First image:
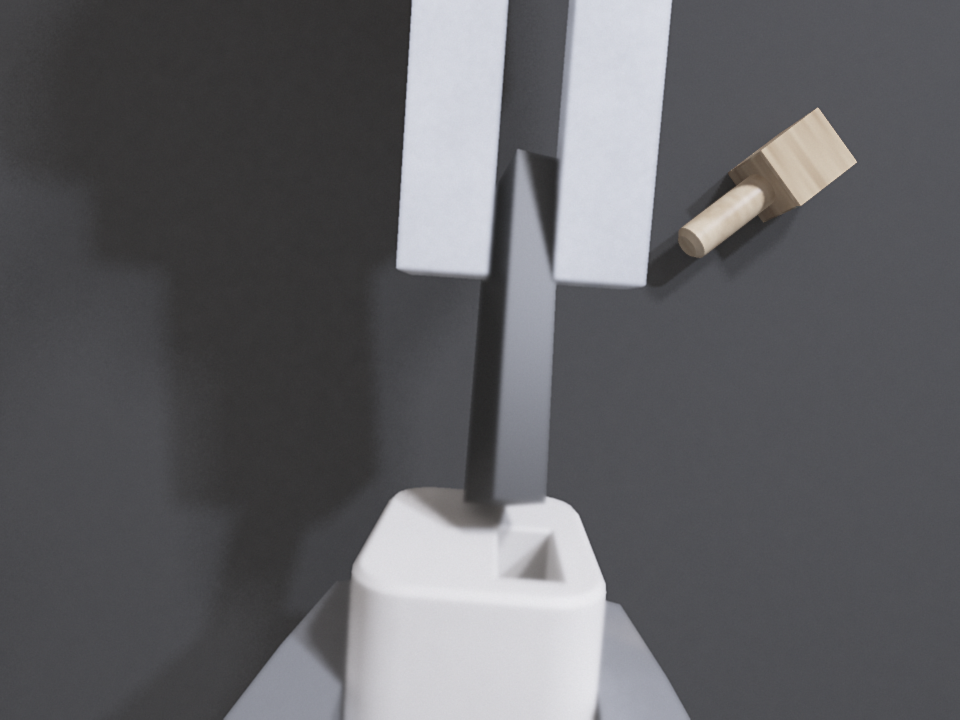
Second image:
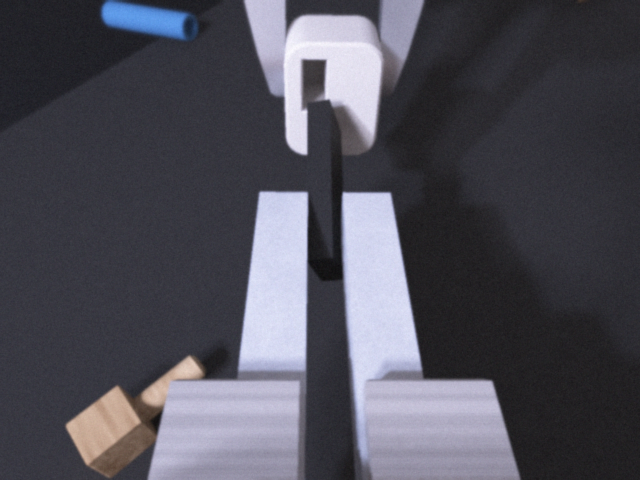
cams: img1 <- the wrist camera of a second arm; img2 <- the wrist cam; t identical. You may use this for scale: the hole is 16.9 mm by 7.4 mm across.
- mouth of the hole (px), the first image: [526, 550]
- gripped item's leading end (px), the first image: [501, 502]
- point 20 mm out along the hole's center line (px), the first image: [538, 395]
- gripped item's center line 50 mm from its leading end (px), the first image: [521, 188]
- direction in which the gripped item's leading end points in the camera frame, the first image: [-0.08, 0.96, -0.27]
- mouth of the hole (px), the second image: [314, 87]
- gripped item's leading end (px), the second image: [325, 118]
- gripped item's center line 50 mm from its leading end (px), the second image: [326, 266]
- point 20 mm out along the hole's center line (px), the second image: [314, 121]
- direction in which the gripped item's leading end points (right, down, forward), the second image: [0.00, -0.90, 0.43]
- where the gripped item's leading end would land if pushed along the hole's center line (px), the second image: [324, 112]
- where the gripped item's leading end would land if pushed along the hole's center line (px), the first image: [499, 525]
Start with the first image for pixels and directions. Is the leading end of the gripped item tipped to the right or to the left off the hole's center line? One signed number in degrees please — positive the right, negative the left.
1
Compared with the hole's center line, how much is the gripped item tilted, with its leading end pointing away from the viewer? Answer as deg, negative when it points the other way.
-20
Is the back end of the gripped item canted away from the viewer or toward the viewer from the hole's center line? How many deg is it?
away, 20 deg
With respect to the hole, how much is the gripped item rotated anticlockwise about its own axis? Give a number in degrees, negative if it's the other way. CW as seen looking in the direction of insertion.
16
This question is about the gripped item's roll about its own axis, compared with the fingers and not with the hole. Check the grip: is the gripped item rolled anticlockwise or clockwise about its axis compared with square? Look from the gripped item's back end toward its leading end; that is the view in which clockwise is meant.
anticlockwise
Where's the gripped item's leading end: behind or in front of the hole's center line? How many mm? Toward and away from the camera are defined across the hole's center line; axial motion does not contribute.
behind, 8.6 mm
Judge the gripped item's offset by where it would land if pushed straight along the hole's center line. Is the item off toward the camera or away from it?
away
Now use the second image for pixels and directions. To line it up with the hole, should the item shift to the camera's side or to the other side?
the camera's side
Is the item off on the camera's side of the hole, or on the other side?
the other side
